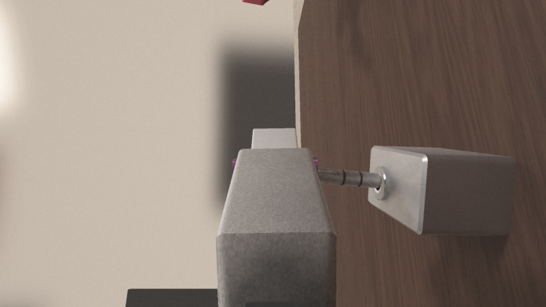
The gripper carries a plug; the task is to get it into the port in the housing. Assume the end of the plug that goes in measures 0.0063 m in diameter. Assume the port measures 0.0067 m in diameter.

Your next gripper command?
Tilt the plug's rear end 3 degrees toward the bottom of the picture and 7 degrees further from the camera, pivoting on its leading end. Move the plug 1.0 mm toward the bottom of the picture and 4.9 mm further from the camera. Then guide it straight in.
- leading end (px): (378, 180)
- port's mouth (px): (377, 183)
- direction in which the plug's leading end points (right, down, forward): [0.97, 0.10, 0.20]
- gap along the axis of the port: 1.5 mm
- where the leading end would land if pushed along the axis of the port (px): (382, 180)
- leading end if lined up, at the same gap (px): (374, 183)
